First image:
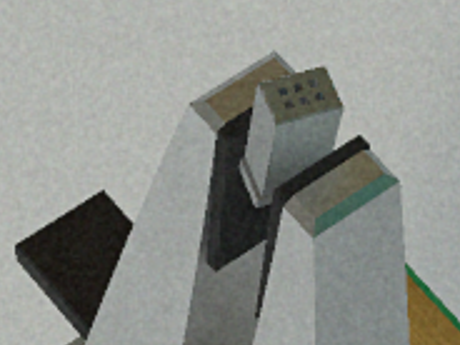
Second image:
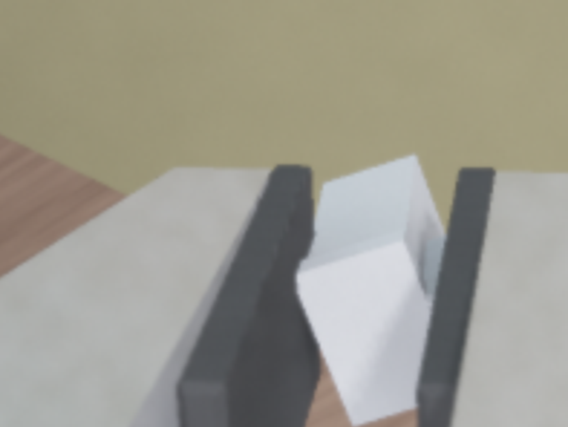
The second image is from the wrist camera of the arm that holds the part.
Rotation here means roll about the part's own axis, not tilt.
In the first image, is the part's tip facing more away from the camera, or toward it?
toward
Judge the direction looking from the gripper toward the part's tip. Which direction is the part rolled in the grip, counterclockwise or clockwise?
counterclockwise
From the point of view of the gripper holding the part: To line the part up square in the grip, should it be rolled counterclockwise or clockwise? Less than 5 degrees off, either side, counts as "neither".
clockwise
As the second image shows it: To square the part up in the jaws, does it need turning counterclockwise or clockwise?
clockwise
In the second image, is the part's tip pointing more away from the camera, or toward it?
away
